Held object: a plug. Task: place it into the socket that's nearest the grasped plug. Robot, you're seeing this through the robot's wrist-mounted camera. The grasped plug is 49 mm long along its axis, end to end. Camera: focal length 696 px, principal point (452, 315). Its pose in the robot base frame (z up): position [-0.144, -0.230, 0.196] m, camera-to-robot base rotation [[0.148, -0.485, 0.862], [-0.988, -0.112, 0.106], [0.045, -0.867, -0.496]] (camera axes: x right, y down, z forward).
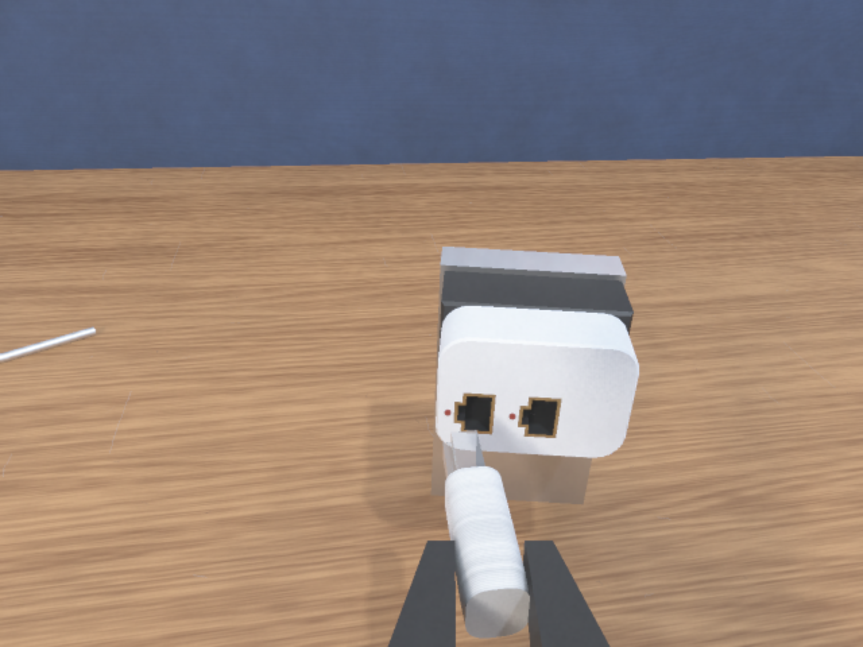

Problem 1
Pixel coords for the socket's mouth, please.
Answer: (477, 413)

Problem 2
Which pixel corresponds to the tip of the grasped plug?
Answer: (463, 447)

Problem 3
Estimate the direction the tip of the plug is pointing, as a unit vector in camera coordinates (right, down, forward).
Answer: [-0.13, -0.52, 0.84]

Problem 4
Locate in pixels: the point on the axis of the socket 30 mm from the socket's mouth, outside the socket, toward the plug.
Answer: (477, 488)

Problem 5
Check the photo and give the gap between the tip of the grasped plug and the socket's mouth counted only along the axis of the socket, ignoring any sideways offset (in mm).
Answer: 19.3

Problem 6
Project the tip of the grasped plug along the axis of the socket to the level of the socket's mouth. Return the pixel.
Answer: (465, 402)

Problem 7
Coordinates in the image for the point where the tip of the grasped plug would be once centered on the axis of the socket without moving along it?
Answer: (477, 459)

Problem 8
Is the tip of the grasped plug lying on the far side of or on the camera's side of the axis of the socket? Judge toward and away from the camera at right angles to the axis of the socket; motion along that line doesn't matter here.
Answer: Camera's side

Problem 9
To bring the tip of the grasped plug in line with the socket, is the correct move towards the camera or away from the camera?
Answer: Away

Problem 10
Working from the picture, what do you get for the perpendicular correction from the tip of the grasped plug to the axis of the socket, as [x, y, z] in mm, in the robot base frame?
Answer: [0.4, -3.8, -3.7]

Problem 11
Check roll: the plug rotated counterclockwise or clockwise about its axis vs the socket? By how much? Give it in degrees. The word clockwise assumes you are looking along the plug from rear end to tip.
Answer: 3° counterclockwise

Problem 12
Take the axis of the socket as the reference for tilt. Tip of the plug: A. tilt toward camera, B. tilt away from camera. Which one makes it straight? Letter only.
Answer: B

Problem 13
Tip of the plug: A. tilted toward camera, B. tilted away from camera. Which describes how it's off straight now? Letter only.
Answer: A

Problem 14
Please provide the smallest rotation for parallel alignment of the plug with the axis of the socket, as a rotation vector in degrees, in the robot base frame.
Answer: [0, 2, -10]

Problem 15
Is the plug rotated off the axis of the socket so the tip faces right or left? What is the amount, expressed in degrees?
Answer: 9° left

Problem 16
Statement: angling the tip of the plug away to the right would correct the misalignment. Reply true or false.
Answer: true

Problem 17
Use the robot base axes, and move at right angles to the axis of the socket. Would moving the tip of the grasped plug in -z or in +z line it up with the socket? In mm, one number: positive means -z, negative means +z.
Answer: 3.7
